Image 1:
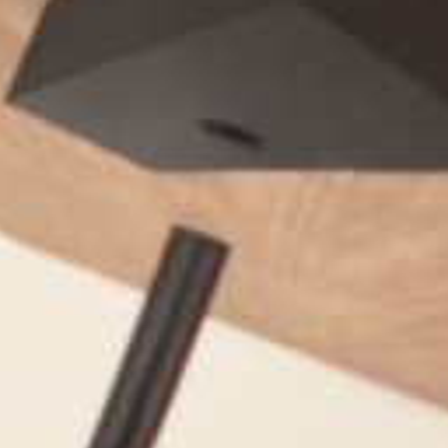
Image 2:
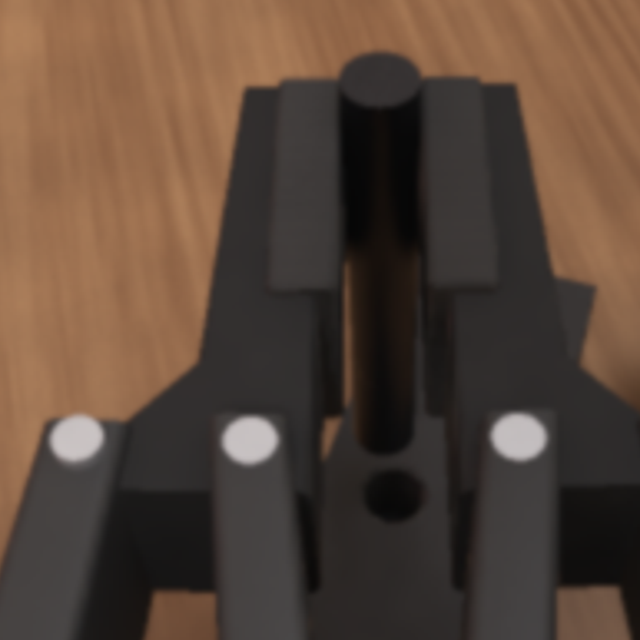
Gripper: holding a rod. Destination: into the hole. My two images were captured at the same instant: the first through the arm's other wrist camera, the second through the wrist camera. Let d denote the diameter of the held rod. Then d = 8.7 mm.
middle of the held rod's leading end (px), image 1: (202, 235)
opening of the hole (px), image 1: (231, 135)
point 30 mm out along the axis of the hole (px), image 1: (150, 347)
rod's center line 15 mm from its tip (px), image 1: (162, 340)
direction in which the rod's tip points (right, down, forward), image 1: [0.36, -0.93, 0.00]
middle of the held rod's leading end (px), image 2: (384, 430)
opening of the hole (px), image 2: (393, 493)
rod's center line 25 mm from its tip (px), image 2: (383, 325)
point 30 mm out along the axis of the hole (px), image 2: (397, 384)
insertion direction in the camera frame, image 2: [-0.01, 0.68, 0.73]
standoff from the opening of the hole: 14 mm
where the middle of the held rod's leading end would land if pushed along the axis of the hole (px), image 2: (383, 476)
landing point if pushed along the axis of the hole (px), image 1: (236, 143)

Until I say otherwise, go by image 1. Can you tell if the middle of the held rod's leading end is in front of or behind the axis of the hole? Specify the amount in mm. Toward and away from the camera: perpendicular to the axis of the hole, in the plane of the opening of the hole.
behind, 3 mm

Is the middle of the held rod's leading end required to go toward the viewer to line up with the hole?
yes
